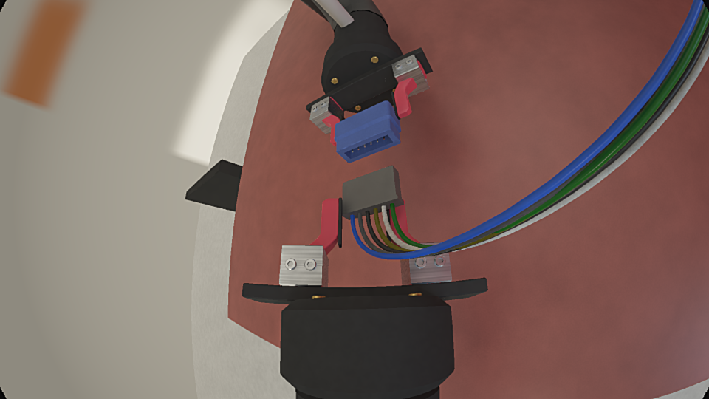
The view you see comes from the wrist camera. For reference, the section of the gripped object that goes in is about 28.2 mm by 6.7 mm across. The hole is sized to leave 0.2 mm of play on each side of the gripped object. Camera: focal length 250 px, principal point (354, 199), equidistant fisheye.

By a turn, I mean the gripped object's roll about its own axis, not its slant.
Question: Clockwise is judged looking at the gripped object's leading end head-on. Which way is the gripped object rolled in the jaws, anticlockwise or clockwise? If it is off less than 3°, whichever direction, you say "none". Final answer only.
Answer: Clockwise
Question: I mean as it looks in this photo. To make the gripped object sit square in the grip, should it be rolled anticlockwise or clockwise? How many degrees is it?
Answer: Clockwise, 32°
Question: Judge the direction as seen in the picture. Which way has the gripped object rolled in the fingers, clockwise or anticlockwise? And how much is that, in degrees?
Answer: Anticlockwise, 32°
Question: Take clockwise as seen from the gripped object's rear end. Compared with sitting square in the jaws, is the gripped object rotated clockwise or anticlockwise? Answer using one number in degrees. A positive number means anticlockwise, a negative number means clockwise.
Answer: 32
